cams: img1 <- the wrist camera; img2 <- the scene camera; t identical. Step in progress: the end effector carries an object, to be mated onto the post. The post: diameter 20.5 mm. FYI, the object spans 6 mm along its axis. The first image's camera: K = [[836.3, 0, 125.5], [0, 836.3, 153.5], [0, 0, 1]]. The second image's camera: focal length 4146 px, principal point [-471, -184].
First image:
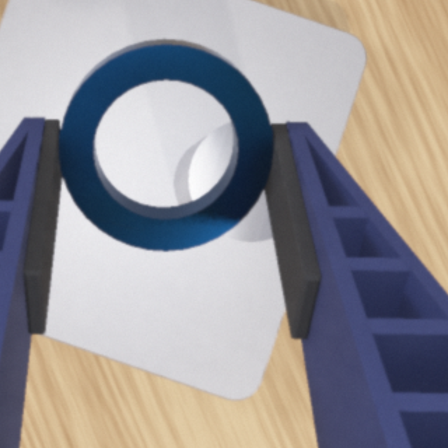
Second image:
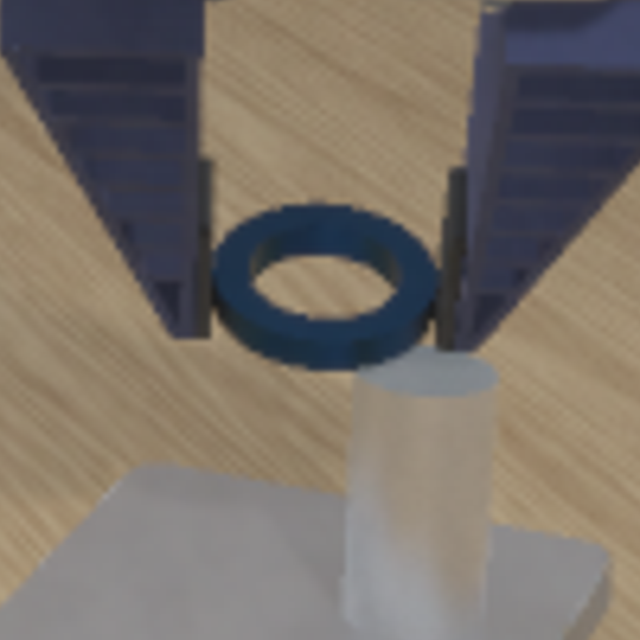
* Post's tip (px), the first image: [251, 180]
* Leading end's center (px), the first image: [164, 141]
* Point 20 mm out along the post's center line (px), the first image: [273, 177]
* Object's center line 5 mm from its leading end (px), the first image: [165, 150]
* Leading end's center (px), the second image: [322, 301]
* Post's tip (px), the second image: [425, 370]
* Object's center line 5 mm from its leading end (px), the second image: [324, 275]
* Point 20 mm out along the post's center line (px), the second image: [432, 240]
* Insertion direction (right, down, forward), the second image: [0.00, 0.97, 0.24]
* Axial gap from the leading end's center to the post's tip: 8 mm
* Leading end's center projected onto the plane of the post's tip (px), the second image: [320, 351]
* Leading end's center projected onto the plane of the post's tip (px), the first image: [161, 144]
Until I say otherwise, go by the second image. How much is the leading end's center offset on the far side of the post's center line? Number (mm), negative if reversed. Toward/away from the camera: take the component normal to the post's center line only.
5
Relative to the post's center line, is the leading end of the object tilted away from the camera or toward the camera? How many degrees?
Away, 19°
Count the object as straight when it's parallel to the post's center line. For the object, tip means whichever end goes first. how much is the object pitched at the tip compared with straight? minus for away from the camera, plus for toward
-19°
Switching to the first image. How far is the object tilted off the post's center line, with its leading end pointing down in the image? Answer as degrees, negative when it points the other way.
-19
